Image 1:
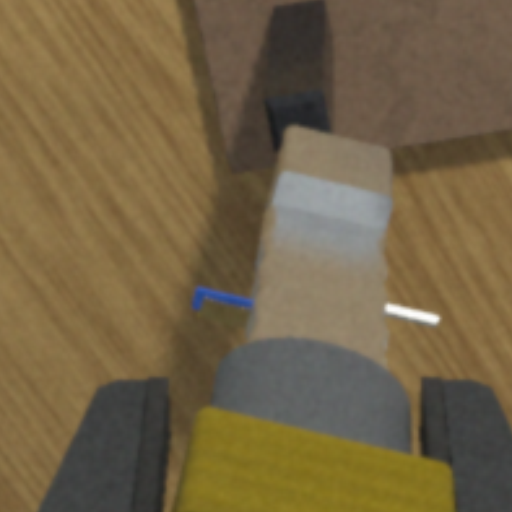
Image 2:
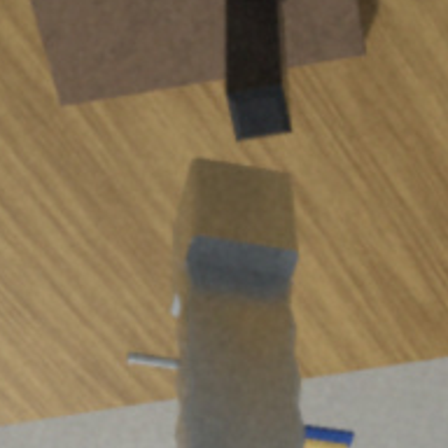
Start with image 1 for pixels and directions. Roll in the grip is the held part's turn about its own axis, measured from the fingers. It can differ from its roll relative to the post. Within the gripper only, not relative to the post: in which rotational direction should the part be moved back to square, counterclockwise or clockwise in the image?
Counterclockwise
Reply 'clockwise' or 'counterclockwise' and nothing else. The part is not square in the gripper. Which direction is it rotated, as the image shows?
clockwise
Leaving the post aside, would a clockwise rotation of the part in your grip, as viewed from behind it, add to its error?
Yes
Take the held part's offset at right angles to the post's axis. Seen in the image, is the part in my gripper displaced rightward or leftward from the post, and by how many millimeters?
Rightward, 3.3 mm
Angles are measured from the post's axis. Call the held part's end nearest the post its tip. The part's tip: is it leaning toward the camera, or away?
away
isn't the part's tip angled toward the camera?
no
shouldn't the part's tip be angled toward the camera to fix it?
yes
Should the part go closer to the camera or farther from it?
Farther
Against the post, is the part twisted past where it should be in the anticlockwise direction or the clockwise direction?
clockwise
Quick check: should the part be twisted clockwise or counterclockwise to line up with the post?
counterclockwise
